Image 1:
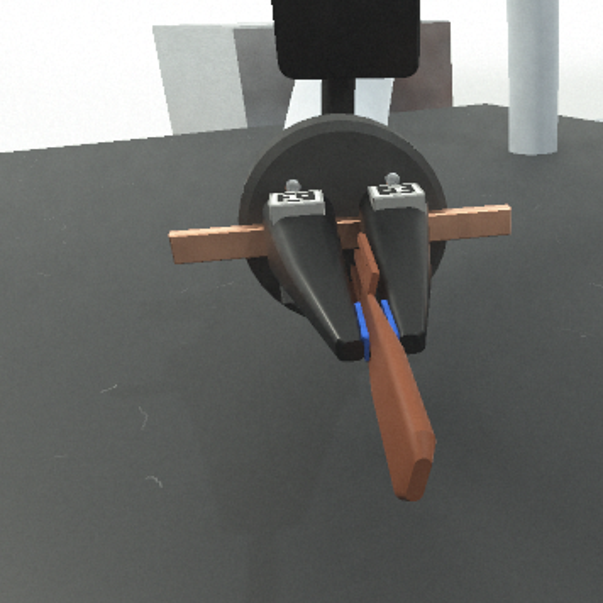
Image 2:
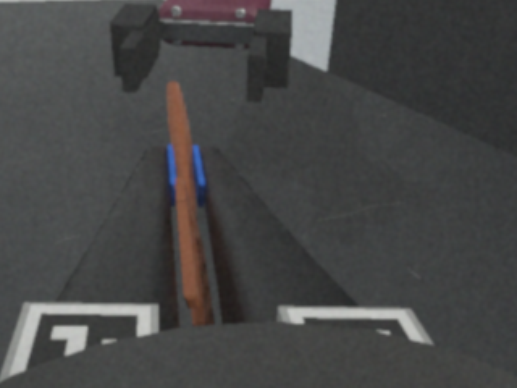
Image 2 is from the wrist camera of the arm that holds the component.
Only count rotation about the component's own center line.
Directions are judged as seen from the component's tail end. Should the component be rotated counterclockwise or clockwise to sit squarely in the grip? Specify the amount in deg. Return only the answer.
Clockwise, 17°
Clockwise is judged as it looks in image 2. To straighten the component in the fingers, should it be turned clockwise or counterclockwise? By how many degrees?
Clockwise, 17°
